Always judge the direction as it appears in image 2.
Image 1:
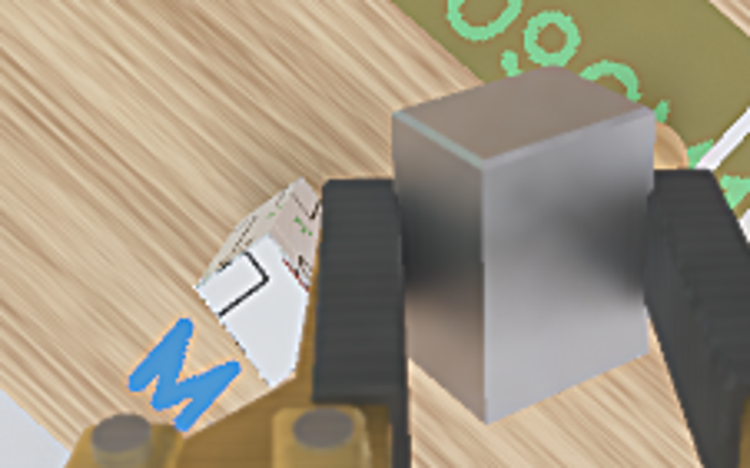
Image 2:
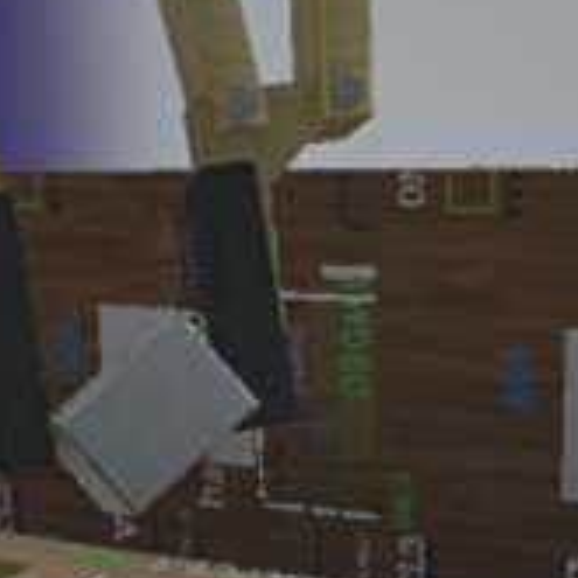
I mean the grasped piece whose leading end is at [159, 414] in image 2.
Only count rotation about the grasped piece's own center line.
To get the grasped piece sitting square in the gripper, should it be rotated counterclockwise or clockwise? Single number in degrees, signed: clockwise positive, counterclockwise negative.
32
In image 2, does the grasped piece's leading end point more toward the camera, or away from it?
toward
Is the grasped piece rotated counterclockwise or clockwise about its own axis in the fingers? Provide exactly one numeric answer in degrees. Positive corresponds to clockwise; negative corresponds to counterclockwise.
-32
